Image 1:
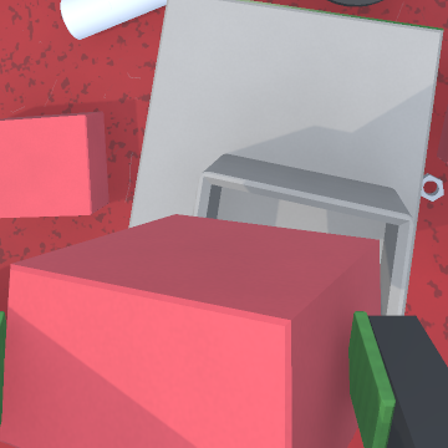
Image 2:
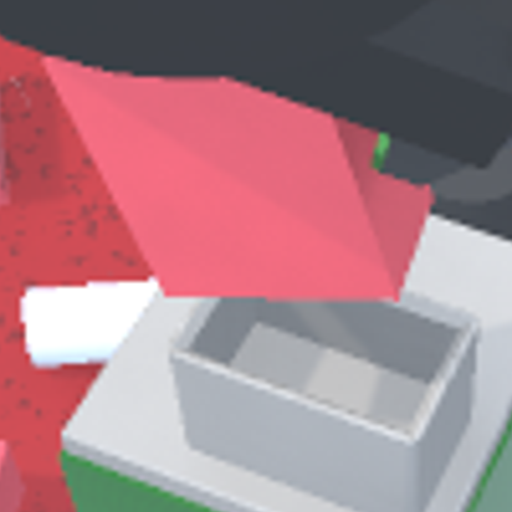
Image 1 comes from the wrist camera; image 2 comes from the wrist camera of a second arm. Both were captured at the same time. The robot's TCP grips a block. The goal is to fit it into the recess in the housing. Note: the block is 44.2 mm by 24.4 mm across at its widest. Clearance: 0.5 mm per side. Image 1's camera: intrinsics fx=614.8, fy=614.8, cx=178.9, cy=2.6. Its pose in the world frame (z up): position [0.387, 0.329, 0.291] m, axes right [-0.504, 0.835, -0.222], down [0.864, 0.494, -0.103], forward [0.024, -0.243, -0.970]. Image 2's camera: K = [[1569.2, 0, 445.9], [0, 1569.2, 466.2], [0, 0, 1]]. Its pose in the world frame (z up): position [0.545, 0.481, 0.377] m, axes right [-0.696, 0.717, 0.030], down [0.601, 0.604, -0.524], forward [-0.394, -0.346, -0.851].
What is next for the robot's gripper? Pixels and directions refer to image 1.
Swing the block's rear end 16° right, pivoting on its leading end. Turn it 9° clockwise, as seen from its rear end. Shift the block 3.9 mm right. Then slide it straight in.

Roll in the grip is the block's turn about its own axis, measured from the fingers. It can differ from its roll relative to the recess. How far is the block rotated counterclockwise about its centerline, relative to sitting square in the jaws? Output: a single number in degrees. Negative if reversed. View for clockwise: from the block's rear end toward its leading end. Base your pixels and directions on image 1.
-2

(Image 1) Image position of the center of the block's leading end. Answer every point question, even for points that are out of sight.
[270, 287]

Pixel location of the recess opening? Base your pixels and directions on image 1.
[293, 259]

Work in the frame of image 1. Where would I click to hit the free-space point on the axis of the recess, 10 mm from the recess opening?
[291, 273]

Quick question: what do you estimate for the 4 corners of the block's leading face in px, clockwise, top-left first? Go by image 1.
[179, 216], [376, 242], [379, 373], [176, 327]

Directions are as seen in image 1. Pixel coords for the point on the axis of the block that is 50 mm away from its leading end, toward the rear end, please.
[138, 380]

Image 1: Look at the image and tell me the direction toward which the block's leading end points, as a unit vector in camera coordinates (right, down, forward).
[0.48, 0.15, 0.86]

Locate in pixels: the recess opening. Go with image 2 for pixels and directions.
[324, 333]

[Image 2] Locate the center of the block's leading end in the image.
[300, 250]

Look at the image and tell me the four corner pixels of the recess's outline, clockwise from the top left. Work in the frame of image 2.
[247, 247], [460, 322], [407, 425], [186, 343]

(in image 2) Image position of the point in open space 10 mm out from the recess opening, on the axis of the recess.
[322, 300]

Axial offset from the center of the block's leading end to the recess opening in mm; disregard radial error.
22.4 mm

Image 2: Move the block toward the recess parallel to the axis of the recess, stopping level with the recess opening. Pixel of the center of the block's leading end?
[305, 326]

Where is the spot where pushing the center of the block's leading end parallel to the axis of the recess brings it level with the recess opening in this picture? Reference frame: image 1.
[277, 255]
